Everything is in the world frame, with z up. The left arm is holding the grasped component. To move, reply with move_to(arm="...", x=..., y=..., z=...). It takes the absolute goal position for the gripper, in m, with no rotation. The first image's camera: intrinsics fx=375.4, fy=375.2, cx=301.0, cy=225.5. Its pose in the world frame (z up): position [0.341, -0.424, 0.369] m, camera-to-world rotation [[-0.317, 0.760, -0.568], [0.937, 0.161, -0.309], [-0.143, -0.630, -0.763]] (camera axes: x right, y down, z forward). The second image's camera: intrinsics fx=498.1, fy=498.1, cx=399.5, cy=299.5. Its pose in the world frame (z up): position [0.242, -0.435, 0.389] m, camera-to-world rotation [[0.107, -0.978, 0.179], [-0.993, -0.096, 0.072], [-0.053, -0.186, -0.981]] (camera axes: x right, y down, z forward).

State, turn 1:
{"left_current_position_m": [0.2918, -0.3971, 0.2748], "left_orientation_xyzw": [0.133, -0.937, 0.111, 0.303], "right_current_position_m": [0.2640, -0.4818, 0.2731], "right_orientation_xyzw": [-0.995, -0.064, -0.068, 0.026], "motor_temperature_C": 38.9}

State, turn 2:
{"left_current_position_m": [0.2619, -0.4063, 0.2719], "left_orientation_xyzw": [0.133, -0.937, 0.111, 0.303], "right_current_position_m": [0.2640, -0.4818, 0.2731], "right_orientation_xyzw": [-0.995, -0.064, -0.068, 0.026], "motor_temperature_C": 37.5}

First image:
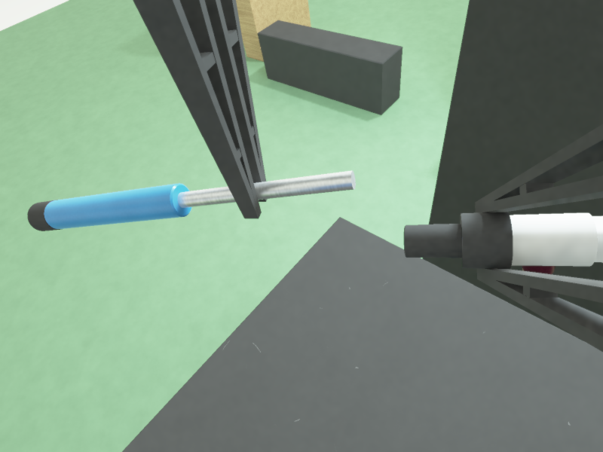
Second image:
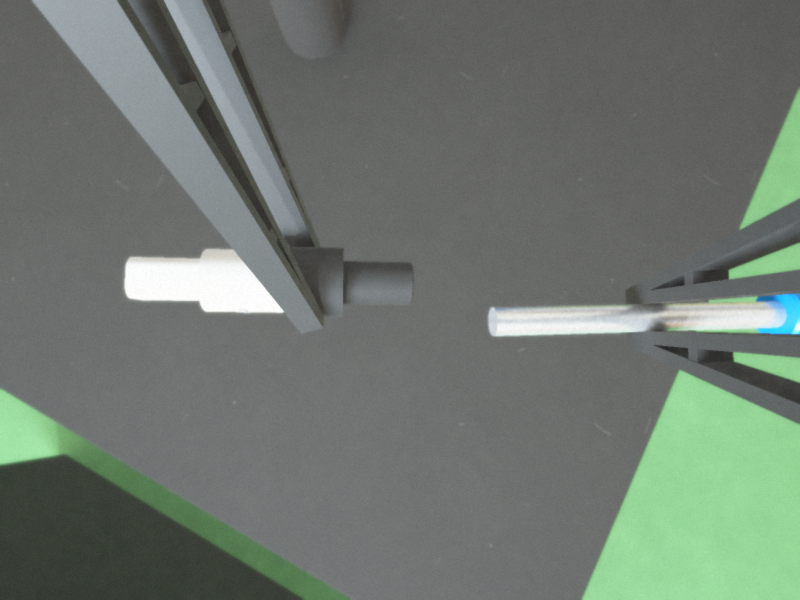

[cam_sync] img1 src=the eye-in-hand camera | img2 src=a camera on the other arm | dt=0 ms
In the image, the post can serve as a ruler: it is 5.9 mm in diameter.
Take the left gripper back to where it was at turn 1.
move_to(arm="left", x=0.2918, y=-0.3971, z=0.2748)
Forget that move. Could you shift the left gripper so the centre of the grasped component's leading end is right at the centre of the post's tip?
move_to(arm="left", x=0.2524, y=-0.4246, z=0.2862)
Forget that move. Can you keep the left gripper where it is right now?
move_to(arm="left", x=0.2619, y=-0.4063, z=0.2719)
